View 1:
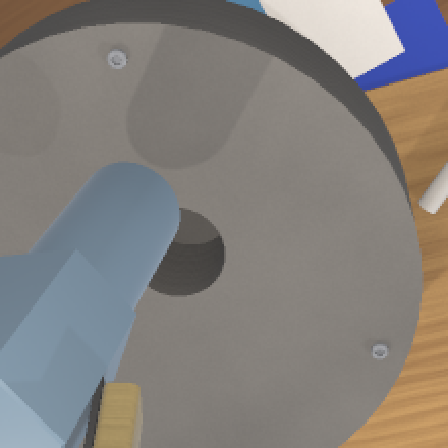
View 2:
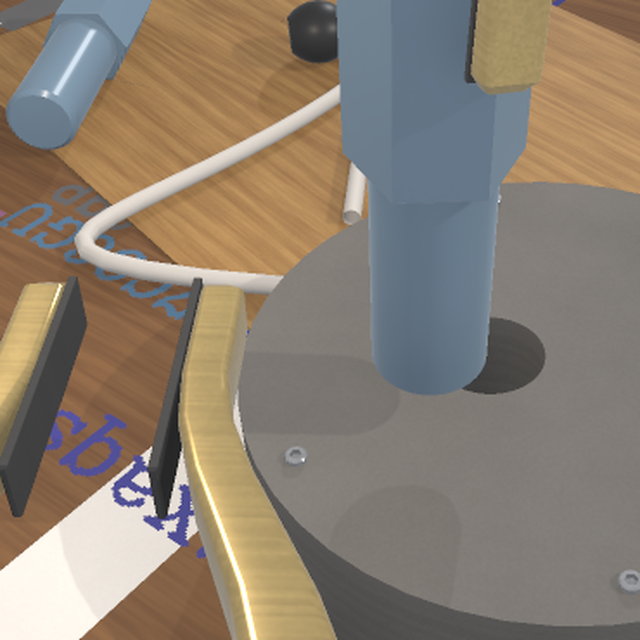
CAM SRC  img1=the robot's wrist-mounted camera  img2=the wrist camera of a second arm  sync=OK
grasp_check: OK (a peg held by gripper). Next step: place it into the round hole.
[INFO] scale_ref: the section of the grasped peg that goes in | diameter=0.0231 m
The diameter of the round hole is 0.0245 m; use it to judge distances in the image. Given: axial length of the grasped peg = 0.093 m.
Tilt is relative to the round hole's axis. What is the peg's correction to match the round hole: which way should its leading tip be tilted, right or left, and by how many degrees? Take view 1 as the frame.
Left, 6 degrees

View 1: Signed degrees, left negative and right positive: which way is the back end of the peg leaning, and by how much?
-6°

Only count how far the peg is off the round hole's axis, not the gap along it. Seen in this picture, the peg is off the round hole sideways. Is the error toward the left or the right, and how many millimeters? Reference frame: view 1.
Toward the left, 13.1 mm

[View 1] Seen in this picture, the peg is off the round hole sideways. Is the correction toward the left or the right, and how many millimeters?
Toward the right, 13.1 mm

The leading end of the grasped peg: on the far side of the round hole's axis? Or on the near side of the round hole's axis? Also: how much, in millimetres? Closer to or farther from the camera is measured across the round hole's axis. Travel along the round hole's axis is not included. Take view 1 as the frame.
Near side, 13.8 mm
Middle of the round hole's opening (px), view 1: [175, 252]
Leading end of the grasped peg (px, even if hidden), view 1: [132, 207]
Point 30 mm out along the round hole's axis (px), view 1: [159, 312]
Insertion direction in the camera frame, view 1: [0.06, -0.50, 0.86]
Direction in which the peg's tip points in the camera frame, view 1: [0.17, -0.49, 0.85]
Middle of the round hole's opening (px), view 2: [489, 354]
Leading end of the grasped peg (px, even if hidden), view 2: [429, 355]
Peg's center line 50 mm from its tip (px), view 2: [434, 162]
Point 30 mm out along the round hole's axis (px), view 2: [490, 244]
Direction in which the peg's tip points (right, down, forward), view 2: [-0.01, 0.74, 0.67]
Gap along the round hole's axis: 12.9 mm
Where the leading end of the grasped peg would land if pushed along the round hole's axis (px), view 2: [430, 401]
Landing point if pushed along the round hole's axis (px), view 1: [140, 186]
